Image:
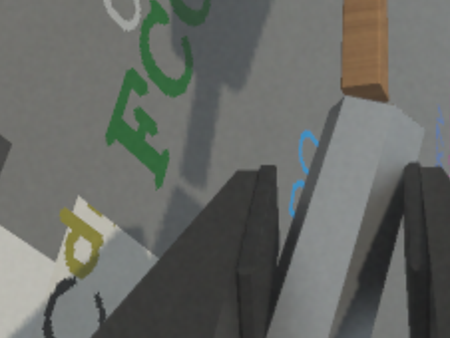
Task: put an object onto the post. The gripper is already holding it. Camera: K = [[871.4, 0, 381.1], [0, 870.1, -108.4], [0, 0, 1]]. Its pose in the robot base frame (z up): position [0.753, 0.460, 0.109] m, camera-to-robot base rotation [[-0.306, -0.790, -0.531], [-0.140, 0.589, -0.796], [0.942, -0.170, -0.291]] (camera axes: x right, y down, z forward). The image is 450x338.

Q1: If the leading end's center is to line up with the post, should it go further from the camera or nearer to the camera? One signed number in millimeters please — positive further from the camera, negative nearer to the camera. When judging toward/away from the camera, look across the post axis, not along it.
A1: -1
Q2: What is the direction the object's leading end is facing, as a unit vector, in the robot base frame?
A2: [0.22, -0.95, 0.22]
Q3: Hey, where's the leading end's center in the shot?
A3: [376, 118]
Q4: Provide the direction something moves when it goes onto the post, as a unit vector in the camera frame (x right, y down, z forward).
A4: [-0.01, -0.75, 0.66]
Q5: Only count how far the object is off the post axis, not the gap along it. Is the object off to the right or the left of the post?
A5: It's off to the right.
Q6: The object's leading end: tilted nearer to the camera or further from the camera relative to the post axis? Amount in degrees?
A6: 5° nearer
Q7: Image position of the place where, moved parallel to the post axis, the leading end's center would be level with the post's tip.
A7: [376, 98]
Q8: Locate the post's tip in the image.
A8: [365, 94]
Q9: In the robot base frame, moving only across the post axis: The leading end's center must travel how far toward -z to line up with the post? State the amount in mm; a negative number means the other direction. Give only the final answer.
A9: 1
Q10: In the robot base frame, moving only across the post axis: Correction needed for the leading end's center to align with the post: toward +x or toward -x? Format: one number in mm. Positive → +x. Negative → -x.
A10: 2
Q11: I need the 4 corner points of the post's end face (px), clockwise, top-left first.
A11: [339, 87], [380, 82], [389, 101], [350, 106]
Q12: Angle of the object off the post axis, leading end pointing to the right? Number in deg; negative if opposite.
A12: 16
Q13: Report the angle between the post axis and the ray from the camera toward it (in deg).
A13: 62
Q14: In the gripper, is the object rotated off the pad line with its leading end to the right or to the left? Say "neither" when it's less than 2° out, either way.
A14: Right
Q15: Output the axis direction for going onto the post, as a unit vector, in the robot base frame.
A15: [0.24, -0.97, -0.07]
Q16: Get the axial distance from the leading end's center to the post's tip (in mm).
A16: 3
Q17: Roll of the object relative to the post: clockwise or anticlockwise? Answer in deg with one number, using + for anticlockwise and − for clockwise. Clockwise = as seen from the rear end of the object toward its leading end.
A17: -6
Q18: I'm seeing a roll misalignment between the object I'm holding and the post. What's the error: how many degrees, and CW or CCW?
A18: 6° CW
